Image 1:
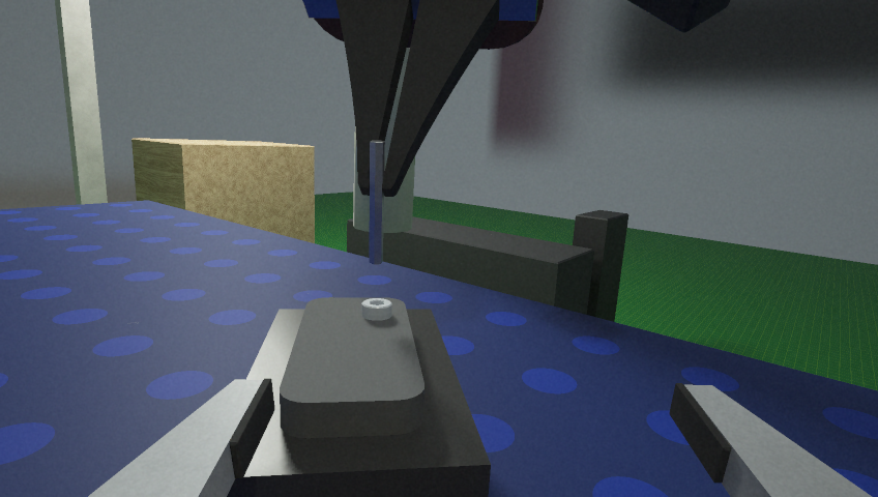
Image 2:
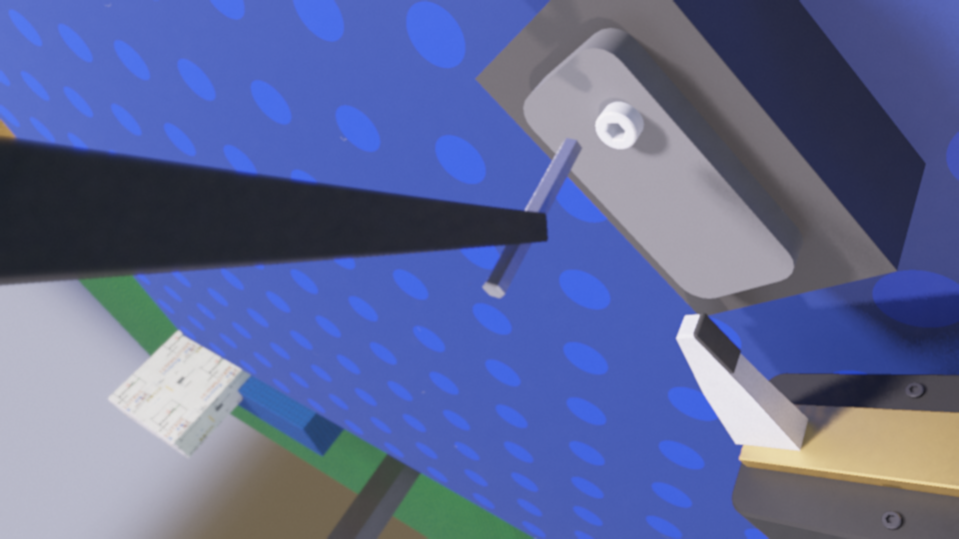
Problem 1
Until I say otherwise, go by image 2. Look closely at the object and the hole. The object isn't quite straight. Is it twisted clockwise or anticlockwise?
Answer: clockwise
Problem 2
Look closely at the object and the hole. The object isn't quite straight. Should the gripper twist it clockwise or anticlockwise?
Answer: anticlockwise
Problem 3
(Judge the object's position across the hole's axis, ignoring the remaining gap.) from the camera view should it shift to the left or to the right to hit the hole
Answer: to the right
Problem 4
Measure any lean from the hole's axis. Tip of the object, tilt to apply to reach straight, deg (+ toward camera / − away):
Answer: -3°
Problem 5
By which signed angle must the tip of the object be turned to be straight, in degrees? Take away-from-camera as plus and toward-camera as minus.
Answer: +3°
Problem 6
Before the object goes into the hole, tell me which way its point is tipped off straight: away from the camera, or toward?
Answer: Toward
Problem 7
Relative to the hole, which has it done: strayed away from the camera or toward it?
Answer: toward
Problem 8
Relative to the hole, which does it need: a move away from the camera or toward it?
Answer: away
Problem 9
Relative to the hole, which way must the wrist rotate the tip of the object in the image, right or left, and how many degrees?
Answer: Right, 7 degrees
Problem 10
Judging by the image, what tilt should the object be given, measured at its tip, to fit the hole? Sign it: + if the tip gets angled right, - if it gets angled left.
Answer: 7°
